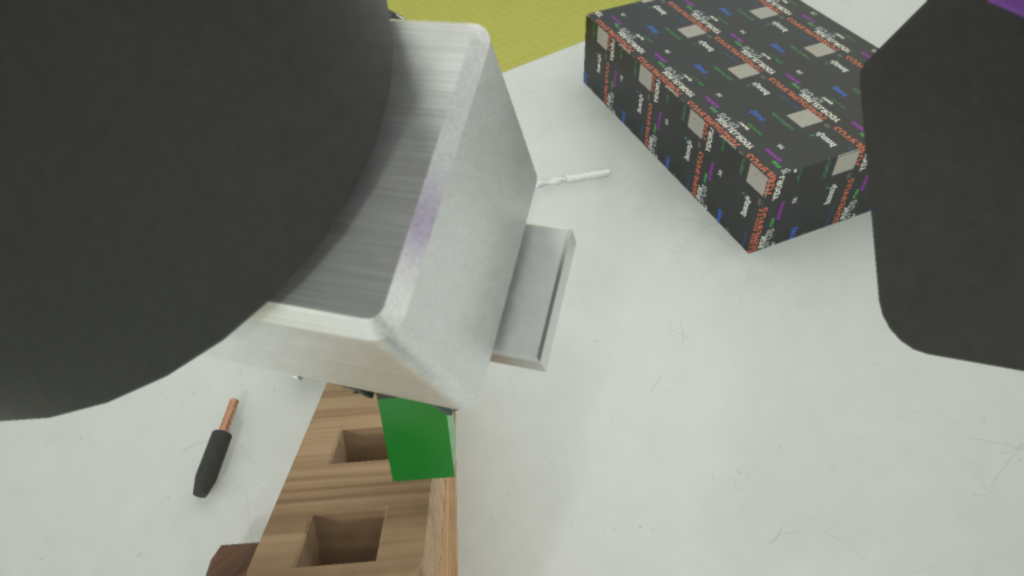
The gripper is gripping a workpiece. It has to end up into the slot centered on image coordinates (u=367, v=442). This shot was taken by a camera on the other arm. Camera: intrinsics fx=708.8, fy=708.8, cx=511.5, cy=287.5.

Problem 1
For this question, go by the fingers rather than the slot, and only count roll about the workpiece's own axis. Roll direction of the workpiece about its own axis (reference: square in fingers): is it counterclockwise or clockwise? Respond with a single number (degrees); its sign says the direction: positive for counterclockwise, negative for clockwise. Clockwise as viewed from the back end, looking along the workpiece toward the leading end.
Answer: 22
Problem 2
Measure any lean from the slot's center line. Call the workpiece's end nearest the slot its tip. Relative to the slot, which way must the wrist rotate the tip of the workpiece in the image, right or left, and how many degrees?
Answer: Left, 2 degrees
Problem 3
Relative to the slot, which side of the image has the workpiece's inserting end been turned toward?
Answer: Right
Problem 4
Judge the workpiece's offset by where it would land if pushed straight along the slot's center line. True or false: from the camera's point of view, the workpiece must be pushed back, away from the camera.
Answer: True
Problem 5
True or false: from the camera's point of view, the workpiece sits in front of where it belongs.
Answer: True
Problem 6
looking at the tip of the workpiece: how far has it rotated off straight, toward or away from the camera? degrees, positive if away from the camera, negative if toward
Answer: +9°
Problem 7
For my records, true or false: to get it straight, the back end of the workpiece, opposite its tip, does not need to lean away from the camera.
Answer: False
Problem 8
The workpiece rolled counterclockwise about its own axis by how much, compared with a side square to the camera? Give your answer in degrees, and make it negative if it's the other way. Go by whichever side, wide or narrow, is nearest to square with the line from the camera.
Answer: -9
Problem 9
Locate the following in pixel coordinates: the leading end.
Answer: [425, 458]
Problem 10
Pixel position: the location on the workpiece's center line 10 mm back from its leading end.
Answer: [421, 430]
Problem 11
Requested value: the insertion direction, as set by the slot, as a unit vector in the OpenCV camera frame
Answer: [0.06, 0.93, 0.35]
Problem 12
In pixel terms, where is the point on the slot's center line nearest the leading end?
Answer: [362, 414]
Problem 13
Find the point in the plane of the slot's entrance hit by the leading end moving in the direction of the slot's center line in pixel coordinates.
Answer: [429, 489]
